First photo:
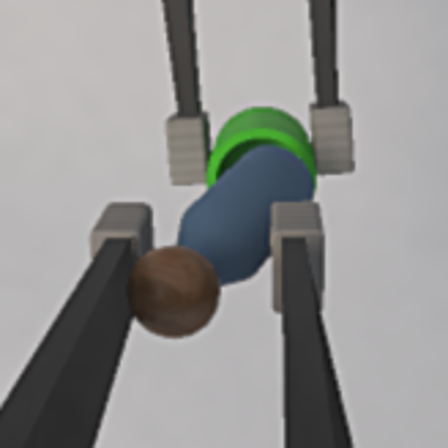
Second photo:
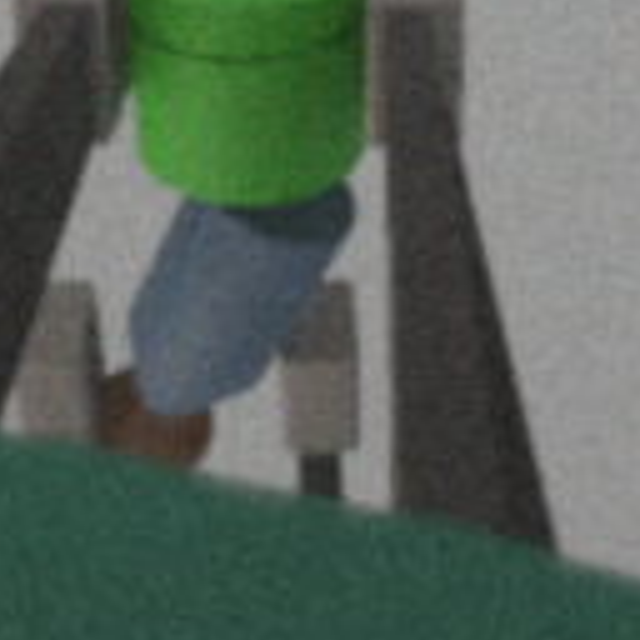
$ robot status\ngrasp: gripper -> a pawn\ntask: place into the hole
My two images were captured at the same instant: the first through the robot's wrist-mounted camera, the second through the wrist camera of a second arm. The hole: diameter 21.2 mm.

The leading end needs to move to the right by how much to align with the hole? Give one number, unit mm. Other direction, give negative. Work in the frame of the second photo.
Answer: -3.3
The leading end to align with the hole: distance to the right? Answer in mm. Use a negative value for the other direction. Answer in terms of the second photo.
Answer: -3.3
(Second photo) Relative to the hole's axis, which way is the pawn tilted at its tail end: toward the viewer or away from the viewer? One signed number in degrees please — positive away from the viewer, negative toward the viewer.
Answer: 8
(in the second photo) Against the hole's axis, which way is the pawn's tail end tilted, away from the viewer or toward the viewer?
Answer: away
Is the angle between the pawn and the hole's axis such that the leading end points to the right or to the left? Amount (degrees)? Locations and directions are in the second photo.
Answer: 22 degrees right
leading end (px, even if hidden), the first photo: (275, 183)
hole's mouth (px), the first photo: (261, 182)
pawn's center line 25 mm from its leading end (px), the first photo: (227, 235)
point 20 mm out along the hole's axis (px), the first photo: (259, 212)
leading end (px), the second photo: (282, 183)
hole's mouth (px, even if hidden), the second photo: (251, 138)
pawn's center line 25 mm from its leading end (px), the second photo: (206, 321)
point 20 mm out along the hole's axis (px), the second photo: (256, 279)
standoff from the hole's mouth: 5.2 mm
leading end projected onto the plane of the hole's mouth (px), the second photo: (281, 145)
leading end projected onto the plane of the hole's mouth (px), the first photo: (275, 176)
